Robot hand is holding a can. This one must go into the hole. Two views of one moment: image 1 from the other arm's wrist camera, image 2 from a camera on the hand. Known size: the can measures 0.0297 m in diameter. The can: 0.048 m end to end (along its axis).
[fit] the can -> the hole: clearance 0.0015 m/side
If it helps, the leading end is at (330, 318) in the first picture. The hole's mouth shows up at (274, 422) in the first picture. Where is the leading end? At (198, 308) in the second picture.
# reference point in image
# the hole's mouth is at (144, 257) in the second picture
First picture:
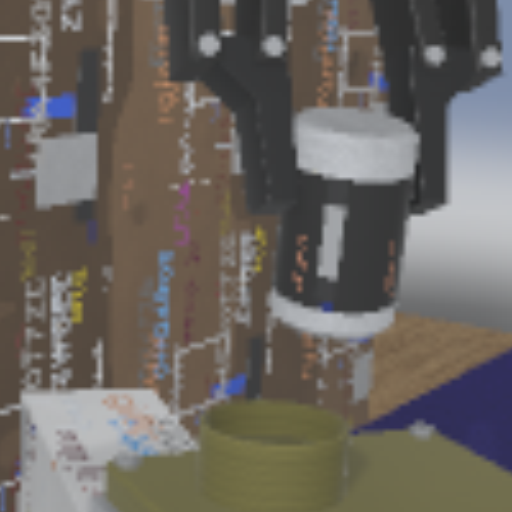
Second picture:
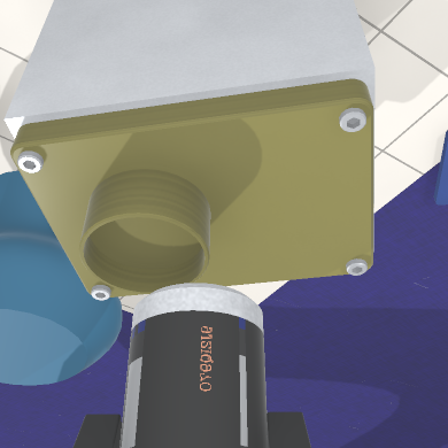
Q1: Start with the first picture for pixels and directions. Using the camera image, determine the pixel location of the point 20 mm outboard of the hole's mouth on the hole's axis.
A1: (280, 338)
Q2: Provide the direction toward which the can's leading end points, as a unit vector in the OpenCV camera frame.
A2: [-0.09, 0.91, 0.40]
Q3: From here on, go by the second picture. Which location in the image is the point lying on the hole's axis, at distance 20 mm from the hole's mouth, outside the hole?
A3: (136, 322)
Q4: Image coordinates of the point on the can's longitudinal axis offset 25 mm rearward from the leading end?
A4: (195, 420)
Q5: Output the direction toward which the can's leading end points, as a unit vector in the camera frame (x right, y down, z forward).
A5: [0.01, -0.80, 0.60]
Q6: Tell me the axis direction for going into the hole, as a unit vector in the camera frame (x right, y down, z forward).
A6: [0.01, -0.70, 0.72]
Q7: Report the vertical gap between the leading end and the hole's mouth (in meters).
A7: 0.0222 m
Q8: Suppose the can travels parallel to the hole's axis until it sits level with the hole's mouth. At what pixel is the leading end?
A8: (201, 234)
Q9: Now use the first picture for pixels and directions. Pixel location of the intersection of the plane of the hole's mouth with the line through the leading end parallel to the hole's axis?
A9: (324, 407)
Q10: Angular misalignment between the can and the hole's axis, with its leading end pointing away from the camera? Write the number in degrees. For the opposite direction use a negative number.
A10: 8.3
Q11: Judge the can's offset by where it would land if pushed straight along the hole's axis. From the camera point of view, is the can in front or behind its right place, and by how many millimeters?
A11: Behind, 14.3 mm
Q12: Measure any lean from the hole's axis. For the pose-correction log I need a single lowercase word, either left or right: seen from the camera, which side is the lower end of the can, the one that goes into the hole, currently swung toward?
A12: left
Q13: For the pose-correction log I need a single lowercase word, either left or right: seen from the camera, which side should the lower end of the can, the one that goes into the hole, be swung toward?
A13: right
